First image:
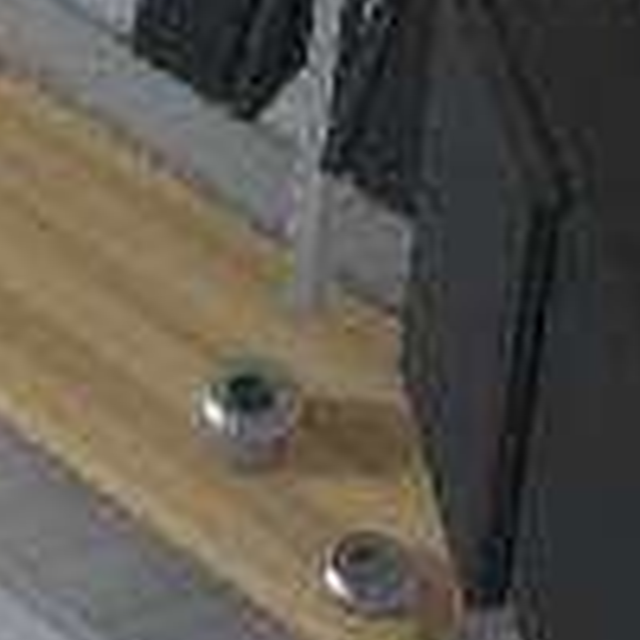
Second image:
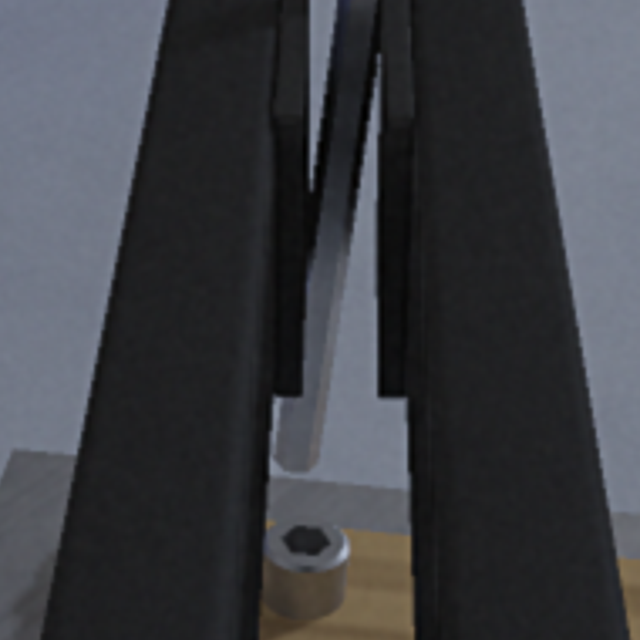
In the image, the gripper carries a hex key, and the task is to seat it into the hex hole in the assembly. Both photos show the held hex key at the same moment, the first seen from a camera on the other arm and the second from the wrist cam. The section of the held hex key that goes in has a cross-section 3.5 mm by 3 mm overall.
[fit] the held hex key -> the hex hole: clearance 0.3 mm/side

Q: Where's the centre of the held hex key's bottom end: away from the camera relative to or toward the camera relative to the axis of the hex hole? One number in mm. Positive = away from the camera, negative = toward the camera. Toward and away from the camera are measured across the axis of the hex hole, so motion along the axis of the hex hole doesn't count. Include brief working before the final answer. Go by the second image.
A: The second image: tip at (295, 463), hex hole at (306, 540)
The first image: tip at (308, 297), hex hole at (252, 393)
Let g be the gap along the axis, d the offset away from the second image's camera, and s the offset to the right in the second image
s ≈ -1.3 mm
In the second image it looks 5.7 mm out along the axis: 0.78 g + 0.62 d = 5.7
In the first image it looks 7.2 mm out along the axis: 0.61 g - 0.74 d + 0.3 s = 7.2
Solving: g = 9.3 mm, d = -2.6 mm
Answer: -2.6
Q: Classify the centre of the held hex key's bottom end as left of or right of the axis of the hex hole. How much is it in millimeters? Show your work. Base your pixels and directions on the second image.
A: Tip at (295, 463), hex hole at (306, 540)
Gap along the axis ≈ 9.4 mm
Pushed straight in, it lands at (288, 560)
Its miss has a component of 15.8 px left
Scale that way ≈ 12.58 px/mm
Offset = 15.8 / 12.58 = 1.3 mm
Answer: left, 1.3 mm
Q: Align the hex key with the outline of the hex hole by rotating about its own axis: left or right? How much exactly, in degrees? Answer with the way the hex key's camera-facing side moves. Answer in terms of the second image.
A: Can't tell exactly from this view: probably between 30 degrees left and 1 degree left. I'd look again from closer, or from another side.
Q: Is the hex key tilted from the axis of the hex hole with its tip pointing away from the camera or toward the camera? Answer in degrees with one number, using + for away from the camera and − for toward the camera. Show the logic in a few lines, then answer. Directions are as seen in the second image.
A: Tip at (295, 463)
30 mm back along its center line: (347, 105)
If it were straight, that would be at (318, 113)
The difference has a component of 11.8 px away from the camera
At about 6.22 px/mm, that's 11.8 / 6.22 = 1.9 mm
Its upper end leans asin(1.9 / 30) = 4° that way, so its tip points toward the camera
Answer: -4
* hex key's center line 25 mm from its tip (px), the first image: (334, 51)
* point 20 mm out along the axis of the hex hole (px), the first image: (295, 211)
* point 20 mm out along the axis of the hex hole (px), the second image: (321, 328)
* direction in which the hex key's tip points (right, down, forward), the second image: [-0.13, 0.91, 0.38]
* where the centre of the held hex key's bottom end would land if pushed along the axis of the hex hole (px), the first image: (287, 379)
